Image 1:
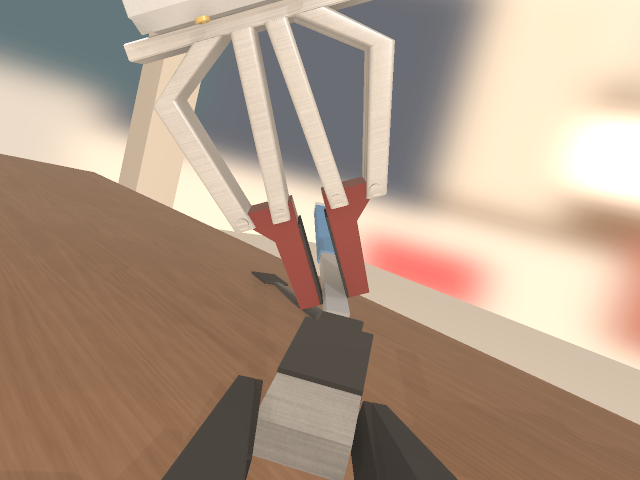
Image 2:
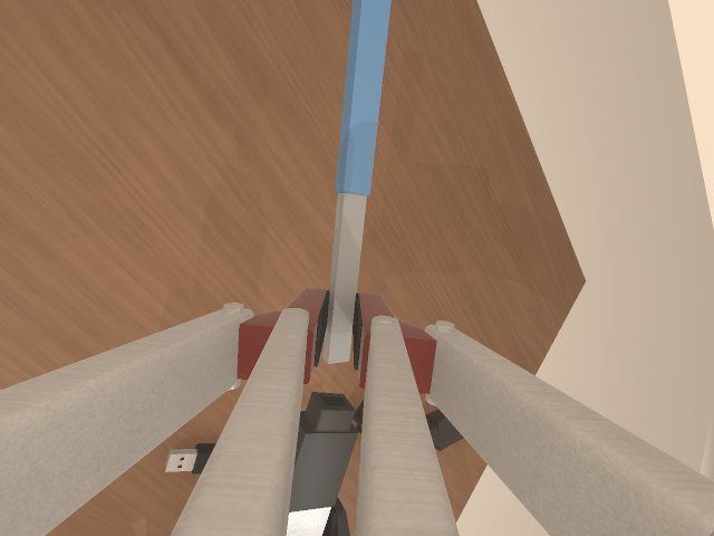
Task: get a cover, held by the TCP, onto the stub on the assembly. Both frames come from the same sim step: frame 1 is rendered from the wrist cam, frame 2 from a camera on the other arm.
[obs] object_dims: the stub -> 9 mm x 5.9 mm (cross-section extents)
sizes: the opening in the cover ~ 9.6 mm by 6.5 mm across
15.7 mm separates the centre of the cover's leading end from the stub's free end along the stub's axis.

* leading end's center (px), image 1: (339, 331)
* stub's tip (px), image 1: (336, 318)
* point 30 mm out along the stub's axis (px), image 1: (343, 364)
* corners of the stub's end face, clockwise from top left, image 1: (326, 310), (350, 313), (346, 327), (324, 323)
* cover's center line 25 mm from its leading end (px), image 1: (325, 369)
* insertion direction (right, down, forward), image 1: [-0.03, -0.32, 0.95]
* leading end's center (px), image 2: (333, 400)
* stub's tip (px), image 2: (335, 359)
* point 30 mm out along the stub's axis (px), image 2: (329, 427)
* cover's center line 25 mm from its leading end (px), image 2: (314, 459)
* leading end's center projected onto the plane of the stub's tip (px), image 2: (337, 363)
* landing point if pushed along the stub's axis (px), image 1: (336, 310)
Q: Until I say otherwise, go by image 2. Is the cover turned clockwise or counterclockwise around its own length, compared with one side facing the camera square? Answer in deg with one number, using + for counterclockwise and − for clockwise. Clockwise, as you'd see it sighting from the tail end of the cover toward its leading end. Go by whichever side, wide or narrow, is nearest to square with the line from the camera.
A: -32
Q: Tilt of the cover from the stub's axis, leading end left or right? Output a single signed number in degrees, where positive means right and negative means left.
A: 12
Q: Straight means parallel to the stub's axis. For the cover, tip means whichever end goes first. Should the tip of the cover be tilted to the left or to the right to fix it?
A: The tip should be tilted to the left.
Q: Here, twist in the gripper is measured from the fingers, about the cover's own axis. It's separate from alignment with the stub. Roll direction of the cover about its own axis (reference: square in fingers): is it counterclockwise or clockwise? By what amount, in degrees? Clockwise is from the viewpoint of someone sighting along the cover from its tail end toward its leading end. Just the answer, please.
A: 5 degrees counterclockwise
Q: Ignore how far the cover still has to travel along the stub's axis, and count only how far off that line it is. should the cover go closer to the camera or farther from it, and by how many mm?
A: farther from the camera, 4 mm
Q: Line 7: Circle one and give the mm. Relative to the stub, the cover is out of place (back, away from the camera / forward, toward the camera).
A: Forward, toward the camera, 4 mm
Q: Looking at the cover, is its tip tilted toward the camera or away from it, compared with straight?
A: away
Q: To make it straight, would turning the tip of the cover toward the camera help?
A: Yes
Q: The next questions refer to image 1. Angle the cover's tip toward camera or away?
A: toward
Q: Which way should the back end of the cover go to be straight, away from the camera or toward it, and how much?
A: Away from the camera, 5 degrees.
